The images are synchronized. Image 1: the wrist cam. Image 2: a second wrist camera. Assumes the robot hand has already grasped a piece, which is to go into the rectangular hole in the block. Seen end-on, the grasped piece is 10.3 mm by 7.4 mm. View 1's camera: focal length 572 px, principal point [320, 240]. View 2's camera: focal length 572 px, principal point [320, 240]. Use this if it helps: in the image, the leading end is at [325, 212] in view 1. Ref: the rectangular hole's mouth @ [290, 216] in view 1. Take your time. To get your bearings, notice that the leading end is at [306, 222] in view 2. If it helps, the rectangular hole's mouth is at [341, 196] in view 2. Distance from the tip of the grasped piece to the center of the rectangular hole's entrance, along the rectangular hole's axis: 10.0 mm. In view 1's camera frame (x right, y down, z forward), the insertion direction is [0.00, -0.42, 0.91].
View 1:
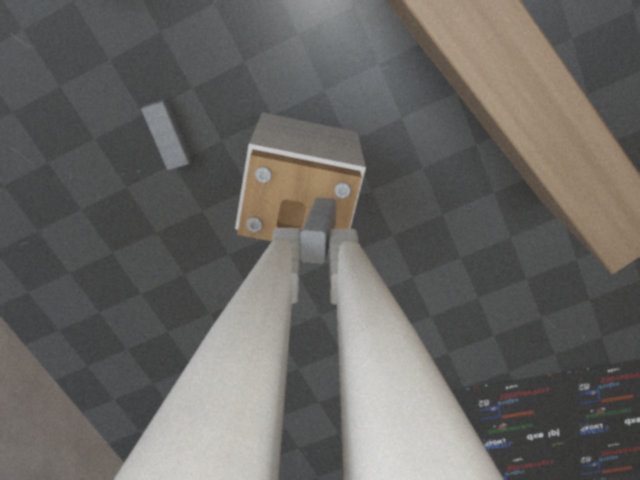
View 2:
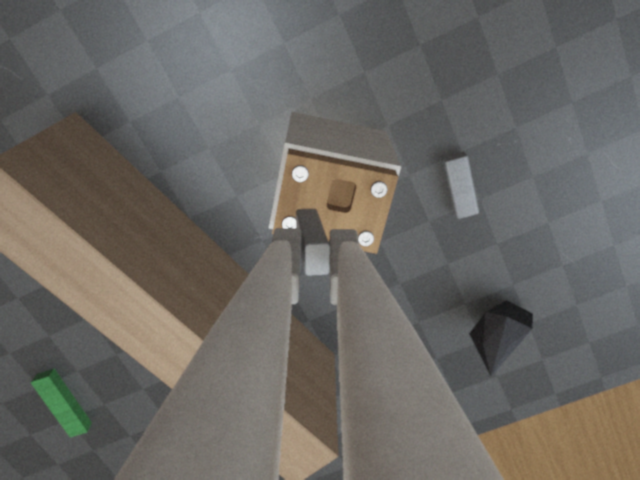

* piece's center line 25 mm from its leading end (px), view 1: [314, 244]
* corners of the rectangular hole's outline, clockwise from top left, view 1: [281, 198], [306, 203], [300, 233], [275, 228]
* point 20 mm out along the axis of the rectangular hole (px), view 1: [288, 240]
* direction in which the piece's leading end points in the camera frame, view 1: [0.14, -0.42, 0.90]
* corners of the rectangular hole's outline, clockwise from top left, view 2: [332, 177], [357, 182], [350, 214], [325, 209]
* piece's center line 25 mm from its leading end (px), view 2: [316, 256]
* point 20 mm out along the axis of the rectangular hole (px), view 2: [343, 218]
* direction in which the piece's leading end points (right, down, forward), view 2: [-0.14, -0.42, 0.90]
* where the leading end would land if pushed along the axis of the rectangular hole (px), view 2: [307, 211]
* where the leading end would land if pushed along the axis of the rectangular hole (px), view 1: [324, 201]

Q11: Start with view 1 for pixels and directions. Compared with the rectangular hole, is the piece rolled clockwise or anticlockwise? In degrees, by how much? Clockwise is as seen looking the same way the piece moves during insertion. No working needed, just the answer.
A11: anticlockwise, 10.7°

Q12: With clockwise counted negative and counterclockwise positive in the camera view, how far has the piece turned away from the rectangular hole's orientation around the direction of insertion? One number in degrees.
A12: +10.7°

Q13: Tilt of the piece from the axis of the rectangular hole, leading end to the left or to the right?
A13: right

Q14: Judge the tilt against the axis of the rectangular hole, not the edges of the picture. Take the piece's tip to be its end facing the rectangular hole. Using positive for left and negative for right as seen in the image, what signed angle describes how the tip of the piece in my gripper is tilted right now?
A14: -7.9°

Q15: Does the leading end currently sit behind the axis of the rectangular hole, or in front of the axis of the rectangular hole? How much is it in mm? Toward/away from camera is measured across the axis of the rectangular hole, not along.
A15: in front, 6 mm
